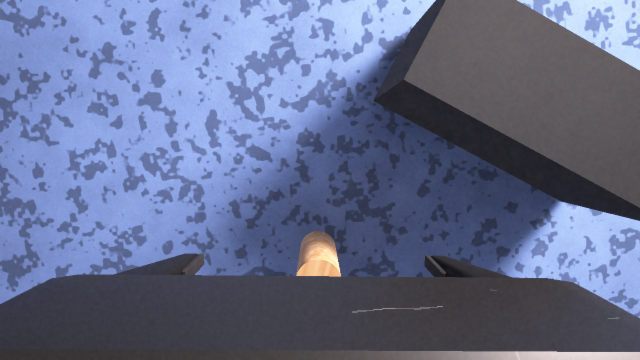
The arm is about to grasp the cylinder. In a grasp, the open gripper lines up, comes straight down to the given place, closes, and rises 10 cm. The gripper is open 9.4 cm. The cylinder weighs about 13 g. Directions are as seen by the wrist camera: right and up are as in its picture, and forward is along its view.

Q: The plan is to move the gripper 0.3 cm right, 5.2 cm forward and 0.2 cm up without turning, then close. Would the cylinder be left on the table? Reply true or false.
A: true
